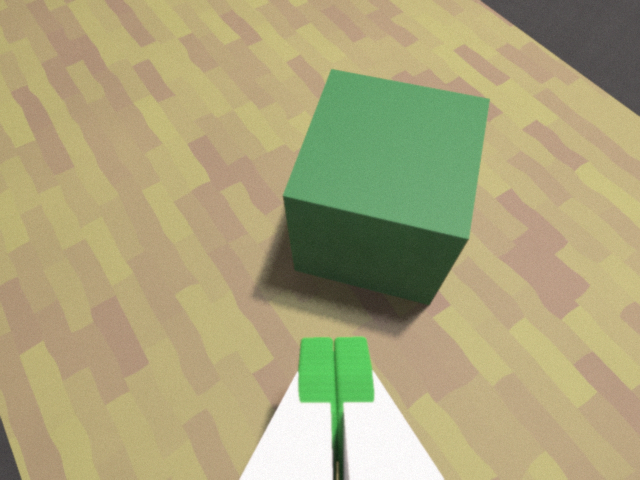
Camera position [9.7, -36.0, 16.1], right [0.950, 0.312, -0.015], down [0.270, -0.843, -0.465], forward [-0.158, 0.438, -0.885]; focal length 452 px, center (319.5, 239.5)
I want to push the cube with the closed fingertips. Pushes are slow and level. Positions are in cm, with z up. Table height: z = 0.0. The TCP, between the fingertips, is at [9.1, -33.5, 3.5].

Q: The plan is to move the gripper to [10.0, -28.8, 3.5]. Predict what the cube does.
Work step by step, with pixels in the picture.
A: The push goes from [333, 370] to [407, 233].
In the picture, it goes mostly up.
The center of mass is at [382, 192]. Projected to the push's height, it's at [385, 177].
The push's line passes right of the center of mass.
Pushing up, right of the center of mass, turns it counterclockwise.
Answer: It slides, and turns counterclockwise by about 20° (seen from above).
